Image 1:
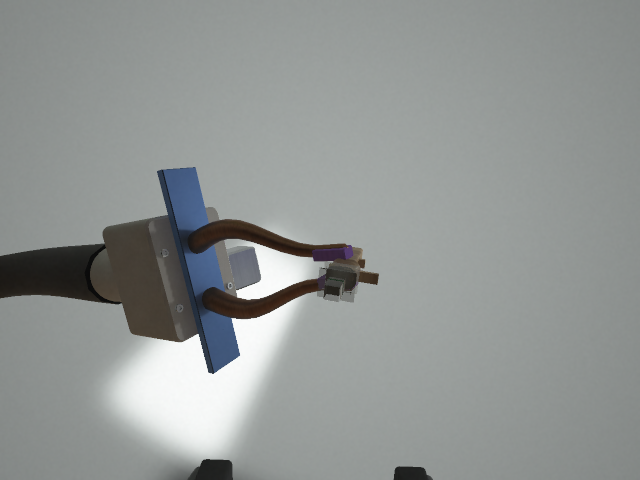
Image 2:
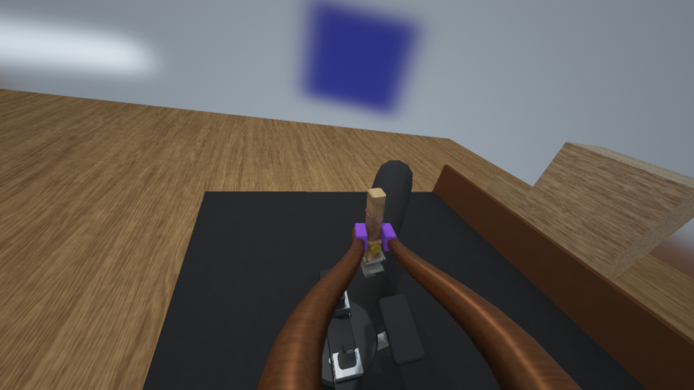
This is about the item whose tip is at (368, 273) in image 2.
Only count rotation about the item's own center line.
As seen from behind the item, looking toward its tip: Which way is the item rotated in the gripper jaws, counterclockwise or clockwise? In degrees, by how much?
Counterclockwise, 16°

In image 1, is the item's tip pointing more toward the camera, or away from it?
Toward

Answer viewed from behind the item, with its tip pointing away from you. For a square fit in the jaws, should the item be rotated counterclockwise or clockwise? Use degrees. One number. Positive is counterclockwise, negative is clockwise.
-16

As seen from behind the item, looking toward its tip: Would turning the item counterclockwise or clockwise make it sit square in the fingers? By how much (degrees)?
Clockwise, 16°
